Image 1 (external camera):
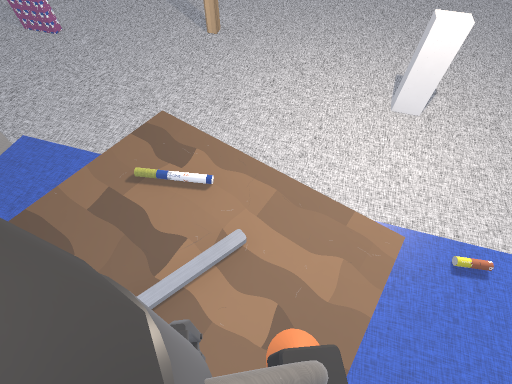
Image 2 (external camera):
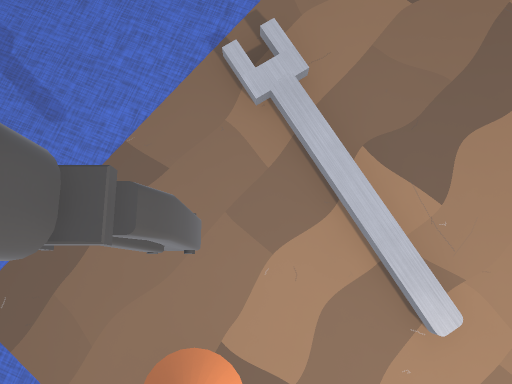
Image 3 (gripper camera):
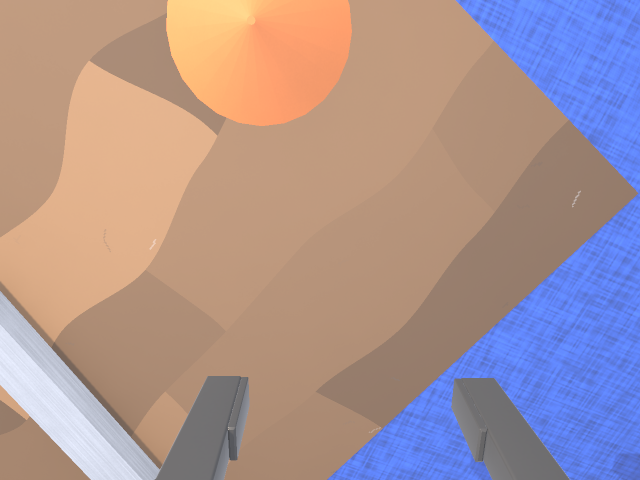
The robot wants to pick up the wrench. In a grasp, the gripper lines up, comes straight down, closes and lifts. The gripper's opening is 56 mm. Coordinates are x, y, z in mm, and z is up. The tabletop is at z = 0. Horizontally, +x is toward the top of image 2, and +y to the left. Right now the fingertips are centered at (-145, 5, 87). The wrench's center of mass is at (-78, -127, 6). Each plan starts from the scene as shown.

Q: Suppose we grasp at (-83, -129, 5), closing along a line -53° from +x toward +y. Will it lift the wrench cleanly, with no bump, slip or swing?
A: Yes.

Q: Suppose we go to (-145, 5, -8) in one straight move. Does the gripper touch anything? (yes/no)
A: yes

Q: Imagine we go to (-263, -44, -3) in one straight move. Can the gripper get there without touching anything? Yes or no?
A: No
